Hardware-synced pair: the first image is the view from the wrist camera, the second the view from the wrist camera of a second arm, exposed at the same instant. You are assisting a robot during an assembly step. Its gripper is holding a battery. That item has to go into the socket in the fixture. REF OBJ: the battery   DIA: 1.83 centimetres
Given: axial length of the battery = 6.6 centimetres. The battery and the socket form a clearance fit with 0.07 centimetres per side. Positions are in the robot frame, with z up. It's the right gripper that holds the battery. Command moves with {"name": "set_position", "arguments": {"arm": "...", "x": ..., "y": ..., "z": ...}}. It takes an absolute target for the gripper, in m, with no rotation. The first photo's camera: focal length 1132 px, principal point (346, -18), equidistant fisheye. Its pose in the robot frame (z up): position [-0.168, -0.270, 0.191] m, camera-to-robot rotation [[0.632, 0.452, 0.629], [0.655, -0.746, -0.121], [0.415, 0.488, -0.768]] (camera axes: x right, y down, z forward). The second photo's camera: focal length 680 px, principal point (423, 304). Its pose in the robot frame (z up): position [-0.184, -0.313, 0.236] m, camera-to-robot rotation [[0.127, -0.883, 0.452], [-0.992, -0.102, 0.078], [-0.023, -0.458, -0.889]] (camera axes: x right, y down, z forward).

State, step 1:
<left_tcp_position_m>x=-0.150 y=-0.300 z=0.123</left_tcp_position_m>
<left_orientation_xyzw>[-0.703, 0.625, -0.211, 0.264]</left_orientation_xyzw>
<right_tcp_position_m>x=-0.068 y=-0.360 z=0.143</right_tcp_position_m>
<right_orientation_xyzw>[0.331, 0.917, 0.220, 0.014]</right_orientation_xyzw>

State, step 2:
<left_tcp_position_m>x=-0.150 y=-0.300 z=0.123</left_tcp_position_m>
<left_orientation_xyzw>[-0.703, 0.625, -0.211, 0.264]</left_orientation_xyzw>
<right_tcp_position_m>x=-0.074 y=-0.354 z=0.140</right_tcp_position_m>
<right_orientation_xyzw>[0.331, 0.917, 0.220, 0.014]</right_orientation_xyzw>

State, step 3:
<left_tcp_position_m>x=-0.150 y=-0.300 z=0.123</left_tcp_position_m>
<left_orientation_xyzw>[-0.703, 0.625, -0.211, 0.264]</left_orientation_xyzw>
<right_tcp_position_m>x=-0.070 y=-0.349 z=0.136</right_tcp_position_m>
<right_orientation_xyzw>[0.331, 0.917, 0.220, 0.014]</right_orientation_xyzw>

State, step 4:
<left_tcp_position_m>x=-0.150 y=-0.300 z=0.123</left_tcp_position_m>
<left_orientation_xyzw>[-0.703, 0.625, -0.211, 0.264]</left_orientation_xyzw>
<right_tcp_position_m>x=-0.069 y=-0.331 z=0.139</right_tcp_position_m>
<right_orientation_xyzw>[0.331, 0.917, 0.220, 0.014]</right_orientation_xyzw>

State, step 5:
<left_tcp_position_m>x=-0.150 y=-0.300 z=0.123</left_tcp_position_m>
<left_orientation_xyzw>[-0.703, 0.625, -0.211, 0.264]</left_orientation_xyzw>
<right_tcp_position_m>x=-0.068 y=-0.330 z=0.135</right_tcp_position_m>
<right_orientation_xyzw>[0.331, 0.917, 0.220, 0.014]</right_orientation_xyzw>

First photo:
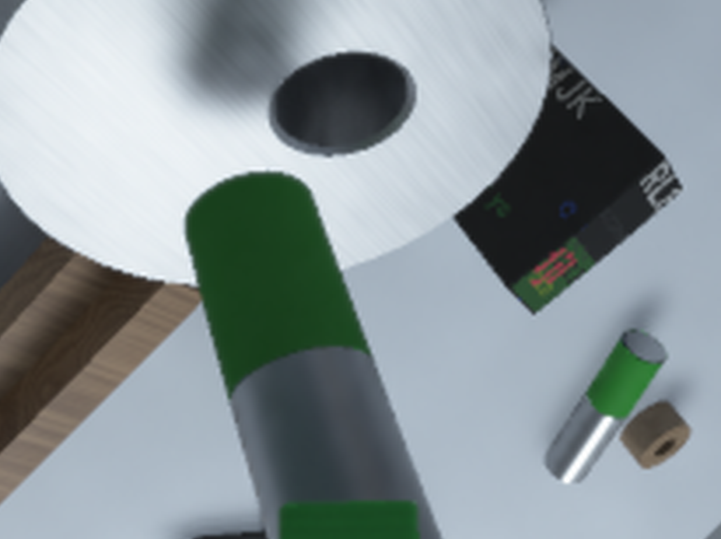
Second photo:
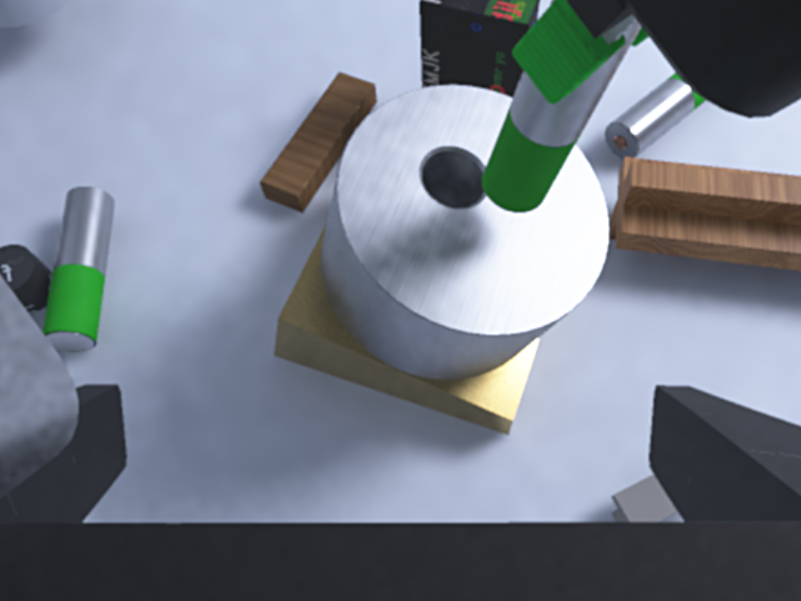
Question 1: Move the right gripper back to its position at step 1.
{"name": "set_position", "arguments": {"arm": "right", "x": -0.068, "y": -0.360, "z": 0.143}}
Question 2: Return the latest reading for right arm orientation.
[0.331, 0.917, 0.220, 0.014]
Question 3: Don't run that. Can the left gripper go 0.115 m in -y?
{"name": "set_position", "arguments": {"arm": "left", "x": -0.150, "y": -0.415, "z": 0.123}}
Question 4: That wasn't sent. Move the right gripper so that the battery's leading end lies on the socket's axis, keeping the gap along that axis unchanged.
{"name": "set_position", "arguments": {"arm": "right", "x": -0.060, "y": -0.317, "z": 0.139}}
